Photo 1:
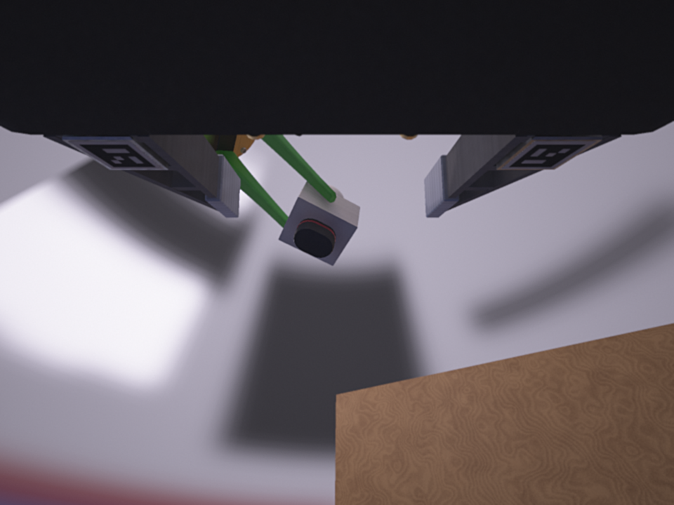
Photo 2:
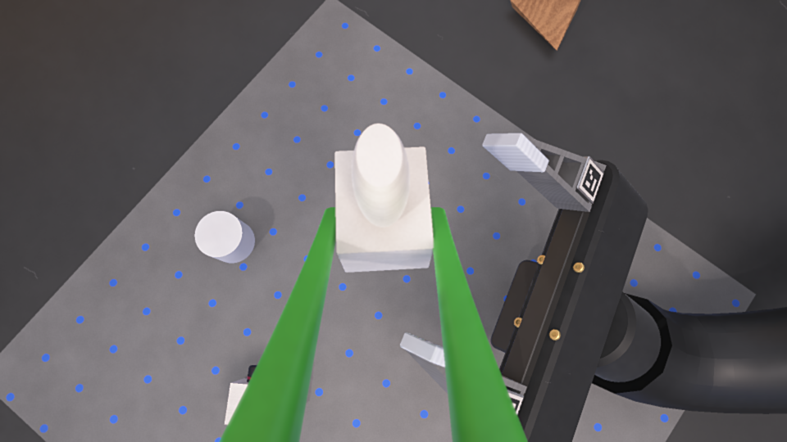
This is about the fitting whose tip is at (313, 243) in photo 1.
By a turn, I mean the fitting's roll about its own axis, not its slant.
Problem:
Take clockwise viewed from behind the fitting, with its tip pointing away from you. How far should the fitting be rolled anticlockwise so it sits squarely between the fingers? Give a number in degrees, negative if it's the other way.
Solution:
-3
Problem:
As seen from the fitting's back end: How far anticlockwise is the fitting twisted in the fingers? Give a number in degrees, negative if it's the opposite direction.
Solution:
3
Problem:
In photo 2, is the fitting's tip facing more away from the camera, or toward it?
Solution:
away
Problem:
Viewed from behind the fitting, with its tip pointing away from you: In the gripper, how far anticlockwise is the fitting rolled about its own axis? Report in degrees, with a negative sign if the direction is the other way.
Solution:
3
